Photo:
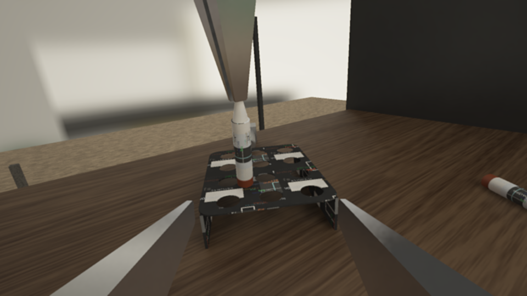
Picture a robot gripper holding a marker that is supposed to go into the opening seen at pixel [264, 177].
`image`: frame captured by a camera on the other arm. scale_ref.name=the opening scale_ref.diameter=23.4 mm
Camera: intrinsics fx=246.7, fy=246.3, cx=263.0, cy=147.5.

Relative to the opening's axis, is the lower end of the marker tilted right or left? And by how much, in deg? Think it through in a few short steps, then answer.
Lower end at (245, 183)
50 mm back along its center line: (242, 143)
If it were straight, that would be at (241, 139)
The difference has a component of 1.3 px right
At about 1.0 px/mm, that's 1.3 / 1.0 = 1.3 mm
Its upper end leans asin(1.3 / 50) = 1° that way, so its lower end points left
Final answer: 1 degree left
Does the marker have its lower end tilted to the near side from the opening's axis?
no
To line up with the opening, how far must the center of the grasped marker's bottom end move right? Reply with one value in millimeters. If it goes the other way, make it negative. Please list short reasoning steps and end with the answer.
Lower end at (245, 183), opening at (264, 177)
Gap along the axis ≈ 2.7 mm
Pushed straight in, it lands at (245, 185)
Its miss has a component of 19.9 px left
Scale that way ≈ 0.89 px/mm
Offset = 19.9 / 0.89 = 22.4 mm
Final answer: 22.4
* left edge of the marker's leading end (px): (238, 183)
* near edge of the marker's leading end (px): (245, 187)
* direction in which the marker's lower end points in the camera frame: [0.02, 0.85, 0.53]
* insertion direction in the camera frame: [0.06, 0.94, 0.33]
